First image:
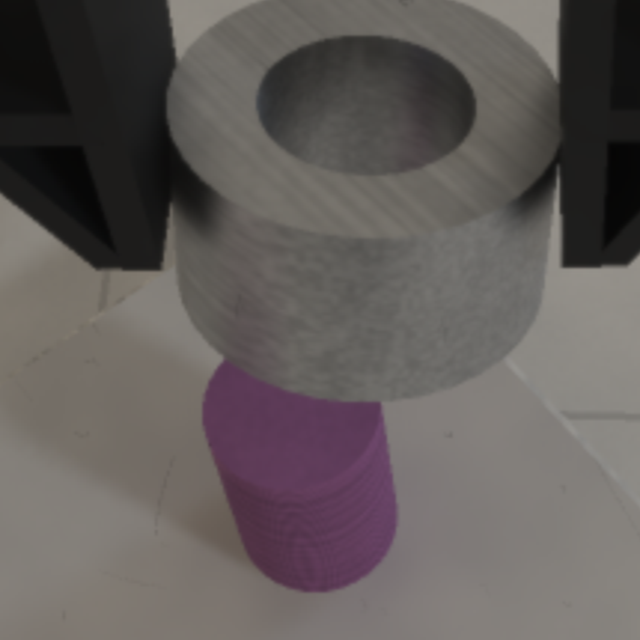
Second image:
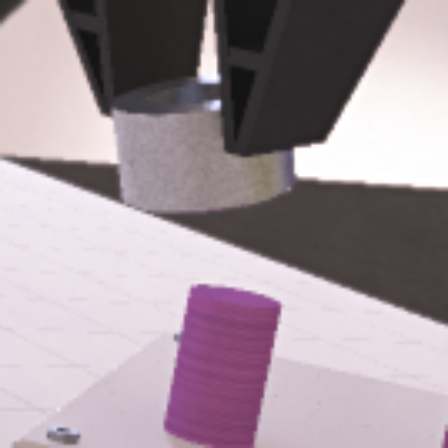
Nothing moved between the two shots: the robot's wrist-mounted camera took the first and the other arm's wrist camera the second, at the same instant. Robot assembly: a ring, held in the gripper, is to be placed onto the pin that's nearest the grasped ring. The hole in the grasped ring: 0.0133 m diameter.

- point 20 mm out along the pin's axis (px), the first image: (257,269)
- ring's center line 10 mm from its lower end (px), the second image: (201,120)
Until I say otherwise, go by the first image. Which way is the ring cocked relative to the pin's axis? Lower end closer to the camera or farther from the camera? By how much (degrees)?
closer, 15.9°
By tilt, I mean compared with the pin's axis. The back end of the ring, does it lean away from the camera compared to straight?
Yes
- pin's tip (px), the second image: (235,296)
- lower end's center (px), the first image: (361,270)
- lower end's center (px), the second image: (208,189)
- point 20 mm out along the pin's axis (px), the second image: (262,157)
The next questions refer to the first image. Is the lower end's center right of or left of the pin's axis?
right
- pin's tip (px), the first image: (291,407)
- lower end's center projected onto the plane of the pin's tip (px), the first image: (376,366)
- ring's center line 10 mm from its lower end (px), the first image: (365,153)
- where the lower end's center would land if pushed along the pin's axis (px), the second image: (190,284)
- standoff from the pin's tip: 14.0 mm
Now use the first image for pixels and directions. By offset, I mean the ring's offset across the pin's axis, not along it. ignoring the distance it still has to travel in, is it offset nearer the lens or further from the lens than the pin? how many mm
further from the lens, 1.9 mm
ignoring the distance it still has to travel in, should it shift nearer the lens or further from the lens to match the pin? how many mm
nearer the lens, 1.9 mm
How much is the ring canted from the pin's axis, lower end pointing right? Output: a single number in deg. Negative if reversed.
-8.2
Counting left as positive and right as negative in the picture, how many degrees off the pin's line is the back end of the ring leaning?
-8.2°
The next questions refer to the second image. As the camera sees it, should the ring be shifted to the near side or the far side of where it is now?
the near side
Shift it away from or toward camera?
Toward
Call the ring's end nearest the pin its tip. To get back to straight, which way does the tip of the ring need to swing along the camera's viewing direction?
Toward the camera
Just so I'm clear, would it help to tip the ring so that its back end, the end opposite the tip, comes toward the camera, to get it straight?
No
